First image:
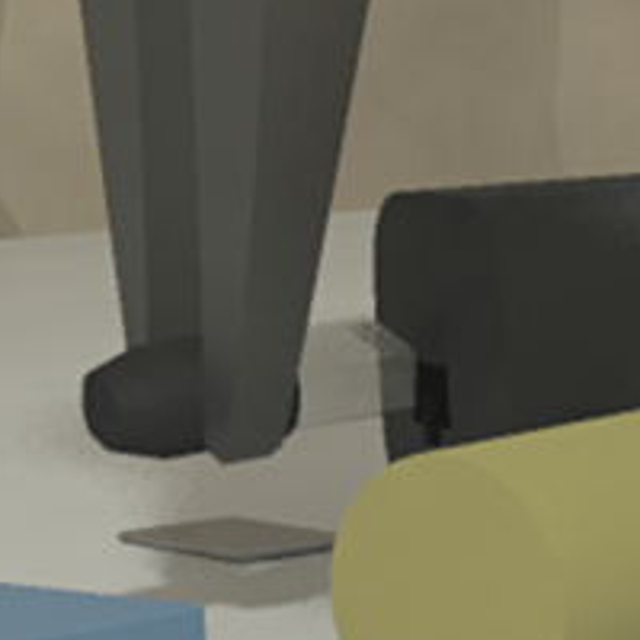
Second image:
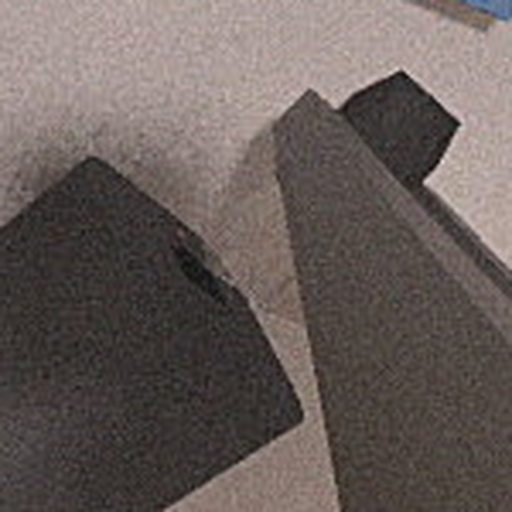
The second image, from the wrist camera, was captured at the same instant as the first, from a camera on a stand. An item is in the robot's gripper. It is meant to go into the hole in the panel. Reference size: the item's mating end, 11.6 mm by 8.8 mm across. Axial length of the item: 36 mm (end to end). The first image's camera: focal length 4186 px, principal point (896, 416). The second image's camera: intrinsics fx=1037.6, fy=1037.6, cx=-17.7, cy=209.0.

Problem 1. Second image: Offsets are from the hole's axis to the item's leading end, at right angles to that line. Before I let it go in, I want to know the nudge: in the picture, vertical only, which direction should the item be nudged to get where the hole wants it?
Up
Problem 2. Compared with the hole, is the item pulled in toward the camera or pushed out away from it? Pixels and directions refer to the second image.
Pulled in
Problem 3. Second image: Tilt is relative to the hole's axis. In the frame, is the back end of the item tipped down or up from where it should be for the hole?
up
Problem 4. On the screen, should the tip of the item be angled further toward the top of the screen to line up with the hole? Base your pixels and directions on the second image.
Yes
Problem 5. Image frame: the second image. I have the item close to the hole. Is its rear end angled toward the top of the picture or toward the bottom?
Top
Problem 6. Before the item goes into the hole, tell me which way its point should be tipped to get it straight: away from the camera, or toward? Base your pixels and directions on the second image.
Toward
